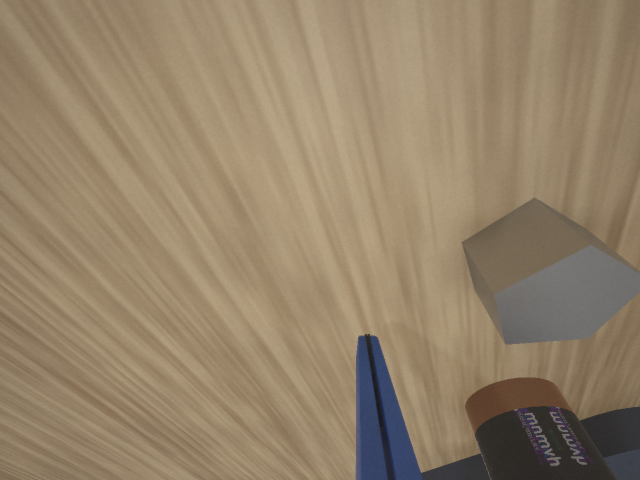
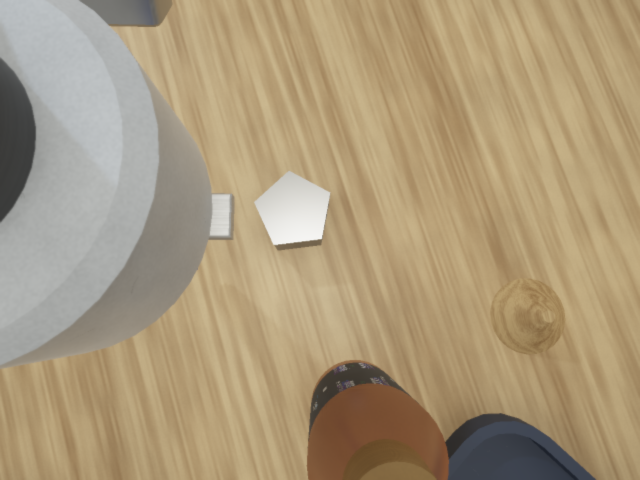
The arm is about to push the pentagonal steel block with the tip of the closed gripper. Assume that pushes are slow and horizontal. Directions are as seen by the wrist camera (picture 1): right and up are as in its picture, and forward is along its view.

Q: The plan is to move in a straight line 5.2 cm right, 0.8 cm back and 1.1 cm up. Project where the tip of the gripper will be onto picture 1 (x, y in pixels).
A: [520, 320]

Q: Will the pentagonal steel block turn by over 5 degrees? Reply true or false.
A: true

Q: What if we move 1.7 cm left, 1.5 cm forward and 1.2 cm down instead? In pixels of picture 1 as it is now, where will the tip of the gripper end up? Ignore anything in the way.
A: [321, 359]

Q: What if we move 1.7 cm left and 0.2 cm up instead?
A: [319, 336]

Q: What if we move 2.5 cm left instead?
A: [299, 342]
